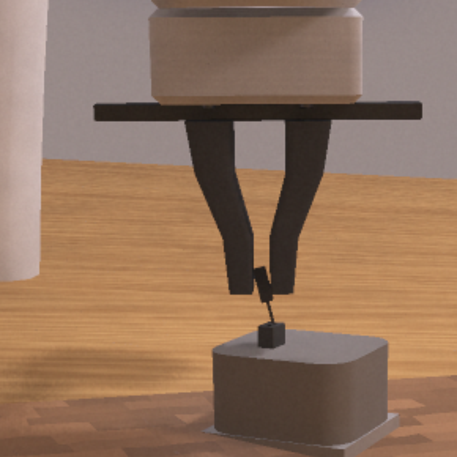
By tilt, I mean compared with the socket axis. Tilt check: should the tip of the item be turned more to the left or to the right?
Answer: left

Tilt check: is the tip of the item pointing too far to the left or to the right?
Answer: right

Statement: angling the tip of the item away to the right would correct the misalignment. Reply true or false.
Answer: false
